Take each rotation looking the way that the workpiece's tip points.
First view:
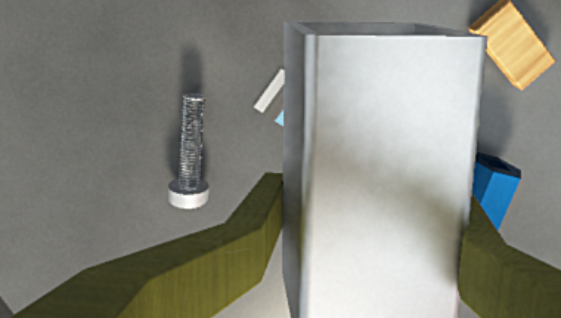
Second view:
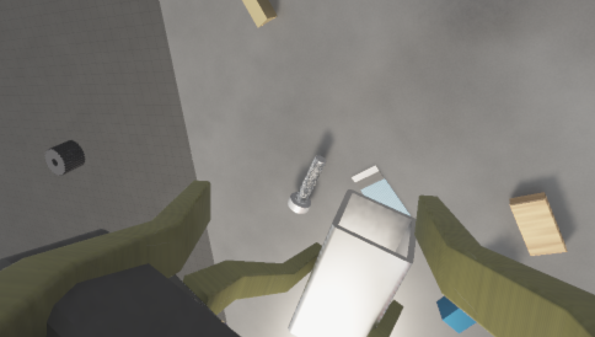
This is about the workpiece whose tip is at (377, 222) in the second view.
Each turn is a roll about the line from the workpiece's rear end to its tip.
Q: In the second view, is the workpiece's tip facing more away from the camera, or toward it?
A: Toward
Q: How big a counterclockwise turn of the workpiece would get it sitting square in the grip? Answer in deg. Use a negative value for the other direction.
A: +16.6
